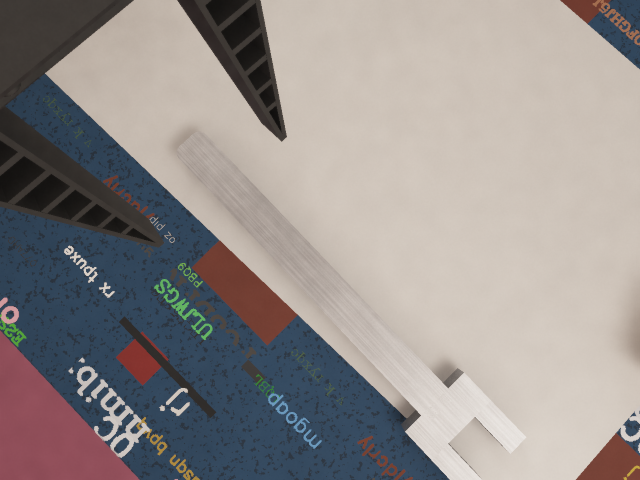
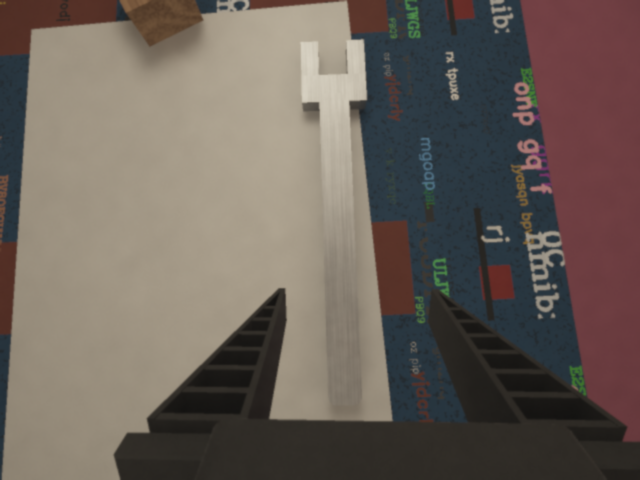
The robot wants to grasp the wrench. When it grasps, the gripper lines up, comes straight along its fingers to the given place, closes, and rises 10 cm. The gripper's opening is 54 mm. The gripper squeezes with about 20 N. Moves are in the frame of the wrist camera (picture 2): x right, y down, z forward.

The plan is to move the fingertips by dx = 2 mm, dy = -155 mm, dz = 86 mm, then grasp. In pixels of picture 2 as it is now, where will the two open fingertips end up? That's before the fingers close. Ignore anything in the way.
(302, 26) and (390, 25)

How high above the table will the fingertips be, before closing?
62 mm

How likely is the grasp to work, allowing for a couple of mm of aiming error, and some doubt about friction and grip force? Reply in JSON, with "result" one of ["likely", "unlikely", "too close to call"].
{"result": "unlikely"}
